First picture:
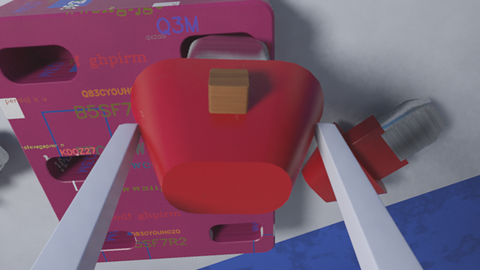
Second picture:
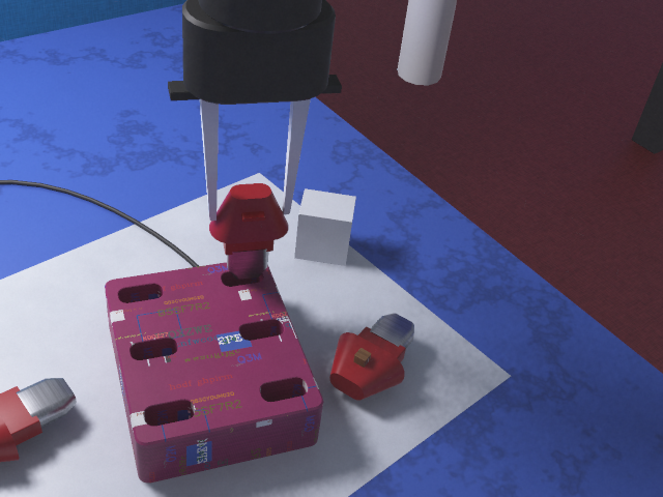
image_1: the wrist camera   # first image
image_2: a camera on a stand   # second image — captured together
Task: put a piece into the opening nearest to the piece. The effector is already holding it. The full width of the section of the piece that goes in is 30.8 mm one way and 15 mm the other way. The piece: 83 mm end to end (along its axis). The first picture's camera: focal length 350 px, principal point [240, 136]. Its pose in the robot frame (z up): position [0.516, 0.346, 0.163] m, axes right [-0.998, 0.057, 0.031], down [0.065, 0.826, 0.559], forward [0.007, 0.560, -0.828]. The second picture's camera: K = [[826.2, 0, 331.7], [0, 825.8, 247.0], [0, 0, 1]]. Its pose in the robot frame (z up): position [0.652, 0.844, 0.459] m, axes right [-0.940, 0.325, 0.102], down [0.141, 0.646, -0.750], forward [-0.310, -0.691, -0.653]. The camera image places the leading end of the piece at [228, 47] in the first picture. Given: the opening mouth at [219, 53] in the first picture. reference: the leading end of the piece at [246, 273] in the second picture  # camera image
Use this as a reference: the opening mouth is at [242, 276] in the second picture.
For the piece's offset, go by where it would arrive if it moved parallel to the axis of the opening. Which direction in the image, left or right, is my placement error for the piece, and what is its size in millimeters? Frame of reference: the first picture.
Right, 3.9 mm
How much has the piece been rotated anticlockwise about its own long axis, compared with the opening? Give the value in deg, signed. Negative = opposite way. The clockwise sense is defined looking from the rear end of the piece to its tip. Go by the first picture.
-5
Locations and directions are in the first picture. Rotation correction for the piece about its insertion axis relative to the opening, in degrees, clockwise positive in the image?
-5
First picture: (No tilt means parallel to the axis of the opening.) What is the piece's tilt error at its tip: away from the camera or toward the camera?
The tip is off by 2° toward the camera.
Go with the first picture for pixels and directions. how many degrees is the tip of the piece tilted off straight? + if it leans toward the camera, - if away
+2°
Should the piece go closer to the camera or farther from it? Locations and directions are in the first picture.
Farther
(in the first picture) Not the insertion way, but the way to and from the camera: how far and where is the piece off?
2.8 mm too close to the camera
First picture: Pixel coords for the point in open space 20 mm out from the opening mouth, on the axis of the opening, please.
[218, 73]
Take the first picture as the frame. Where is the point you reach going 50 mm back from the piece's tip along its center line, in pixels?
[228, 112]
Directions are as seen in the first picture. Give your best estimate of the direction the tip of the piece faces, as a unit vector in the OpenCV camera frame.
[-0.02, -0.59, 0.81]
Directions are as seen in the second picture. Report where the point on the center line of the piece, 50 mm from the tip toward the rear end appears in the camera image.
[249, 225]
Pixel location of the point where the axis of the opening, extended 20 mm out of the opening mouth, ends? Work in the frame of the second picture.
[243, 257]
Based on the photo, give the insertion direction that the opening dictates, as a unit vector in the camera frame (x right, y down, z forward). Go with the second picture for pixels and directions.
[-0.10, 0.75, 0.65]
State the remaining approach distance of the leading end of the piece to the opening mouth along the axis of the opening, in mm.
0.4 mm
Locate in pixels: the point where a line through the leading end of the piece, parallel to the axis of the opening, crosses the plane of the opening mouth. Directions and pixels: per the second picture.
[246, 274]
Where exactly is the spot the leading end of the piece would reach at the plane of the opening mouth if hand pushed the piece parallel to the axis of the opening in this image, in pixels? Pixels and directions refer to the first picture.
[228, 47]
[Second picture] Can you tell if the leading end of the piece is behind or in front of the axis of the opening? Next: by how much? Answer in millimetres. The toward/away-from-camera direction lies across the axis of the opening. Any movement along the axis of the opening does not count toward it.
behind, 3.5 mm
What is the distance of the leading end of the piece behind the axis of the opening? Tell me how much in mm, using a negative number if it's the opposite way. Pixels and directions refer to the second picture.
3.5
